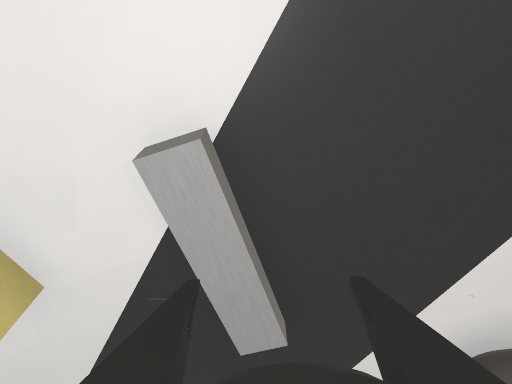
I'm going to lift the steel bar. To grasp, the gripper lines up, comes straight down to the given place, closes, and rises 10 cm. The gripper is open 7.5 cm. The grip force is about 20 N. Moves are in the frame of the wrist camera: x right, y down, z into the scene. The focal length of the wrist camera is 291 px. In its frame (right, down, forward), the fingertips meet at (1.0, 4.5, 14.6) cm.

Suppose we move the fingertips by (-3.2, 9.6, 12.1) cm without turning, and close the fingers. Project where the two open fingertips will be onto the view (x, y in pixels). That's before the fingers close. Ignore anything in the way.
(190, 347) and (272, 345)

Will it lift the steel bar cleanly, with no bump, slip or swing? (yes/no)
no

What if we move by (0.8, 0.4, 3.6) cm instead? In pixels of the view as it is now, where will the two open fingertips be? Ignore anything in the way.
(224, 272) and (343, 270)

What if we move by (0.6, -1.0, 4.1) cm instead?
(221, 248) and (338, 246)

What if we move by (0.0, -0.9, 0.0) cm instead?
(200, 266) and (349, 263)

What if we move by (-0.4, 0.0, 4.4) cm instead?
(207, 262) and (322, 260)

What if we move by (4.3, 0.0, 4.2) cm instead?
(278, 263) and (394, 260)

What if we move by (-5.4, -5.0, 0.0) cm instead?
(92, 184) and (241, 181)

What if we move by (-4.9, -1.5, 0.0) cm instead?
(102, 253) and (251, 250)
